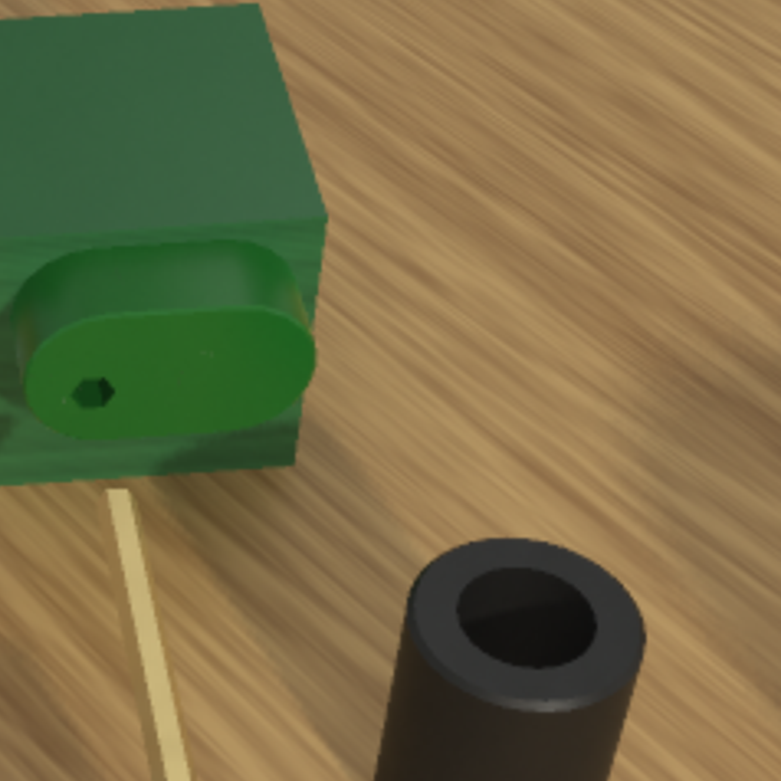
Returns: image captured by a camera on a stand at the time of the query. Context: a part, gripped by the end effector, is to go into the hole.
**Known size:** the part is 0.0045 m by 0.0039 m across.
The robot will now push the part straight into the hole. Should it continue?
Yes. It's lined up and straight, so guide it straight in.
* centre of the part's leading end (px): (115, 499)
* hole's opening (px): (93, 393)
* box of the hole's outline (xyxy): [71, 378, 114, 408]
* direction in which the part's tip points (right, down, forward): [-0.07, -0.70, 0.71]
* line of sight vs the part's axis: 46°
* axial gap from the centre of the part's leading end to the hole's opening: 1.70 cm
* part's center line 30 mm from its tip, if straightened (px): (160, 711)
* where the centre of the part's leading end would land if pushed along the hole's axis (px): (93, 393)
